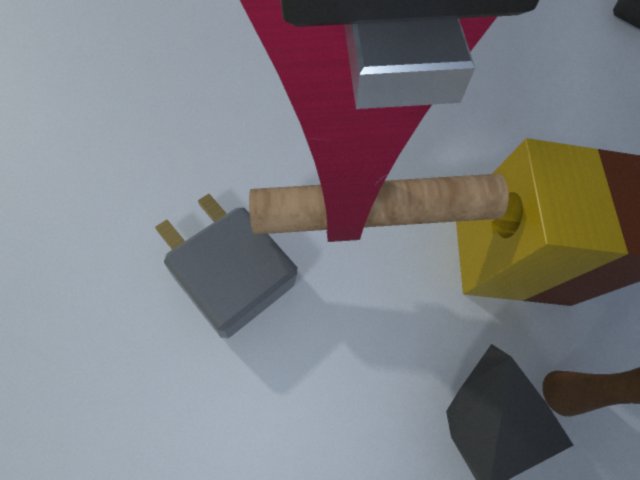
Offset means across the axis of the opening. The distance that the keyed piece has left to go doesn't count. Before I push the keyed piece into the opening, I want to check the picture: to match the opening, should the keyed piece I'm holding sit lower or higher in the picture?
lower
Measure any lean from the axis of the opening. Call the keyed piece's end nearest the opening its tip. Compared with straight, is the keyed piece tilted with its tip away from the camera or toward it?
It's tilted with its tip toward the camera.
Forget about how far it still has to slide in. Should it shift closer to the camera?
No
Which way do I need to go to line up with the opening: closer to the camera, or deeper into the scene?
Deeper into the scene.
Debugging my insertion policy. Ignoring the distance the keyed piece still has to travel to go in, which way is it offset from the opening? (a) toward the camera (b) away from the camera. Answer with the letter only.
a
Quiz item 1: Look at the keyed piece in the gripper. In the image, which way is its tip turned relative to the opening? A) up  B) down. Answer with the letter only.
A
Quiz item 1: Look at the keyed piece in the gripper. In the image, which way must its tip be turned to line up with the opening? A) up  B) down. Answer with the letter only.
B
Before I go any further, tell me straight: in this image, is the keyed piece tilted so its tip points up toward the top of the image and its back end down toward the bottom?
Yes
